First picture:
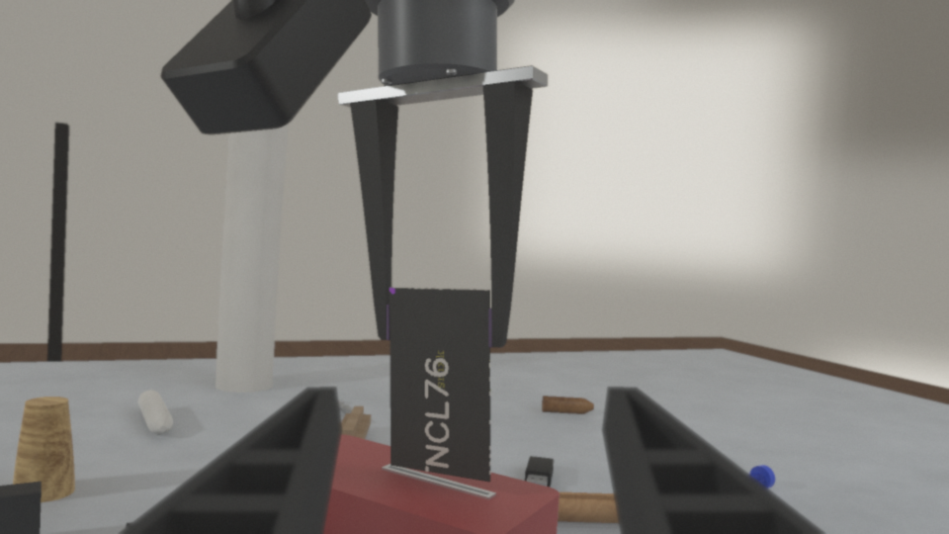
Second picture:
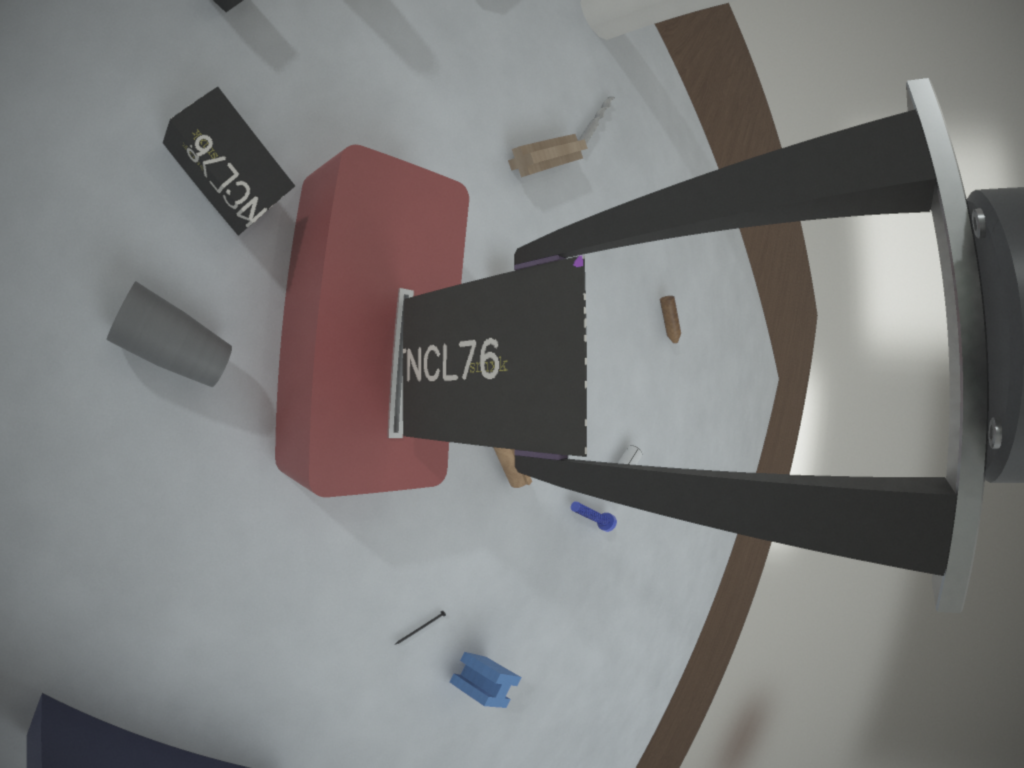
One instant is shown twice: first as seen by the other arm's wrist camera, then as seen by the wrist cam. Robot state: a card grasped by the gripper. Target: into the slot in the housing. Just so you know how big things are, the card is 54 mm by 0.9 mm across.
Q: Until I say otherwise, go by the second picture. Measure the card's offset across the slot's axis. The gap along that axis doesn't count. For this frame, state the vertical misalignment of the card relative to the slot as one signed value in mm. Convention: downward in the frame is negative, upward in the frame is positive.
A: -1 mm
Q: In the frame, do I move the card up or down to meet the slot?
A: up
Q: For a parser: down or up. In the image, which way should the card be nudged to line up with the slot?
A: up
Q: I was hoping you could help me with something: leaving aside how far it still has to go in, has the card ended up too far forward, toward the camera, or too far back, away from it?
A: forward
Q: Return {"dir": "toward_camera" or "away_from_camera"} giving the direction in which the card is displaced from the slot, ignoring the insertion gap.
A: {"dir": "toward_camera"}
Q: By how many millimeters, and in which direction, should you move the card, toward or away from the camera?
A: 1 mm away from the camera
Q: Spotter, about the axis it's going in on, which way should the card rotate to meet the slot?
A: Clockwise
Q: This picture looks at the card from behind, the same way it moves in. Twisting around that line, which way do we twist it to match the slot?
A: Clockwise.
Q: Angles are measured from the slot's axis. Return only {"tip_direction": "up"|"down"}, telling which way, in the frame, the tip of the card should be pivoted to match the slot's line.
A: {"tip_direction": "up"}
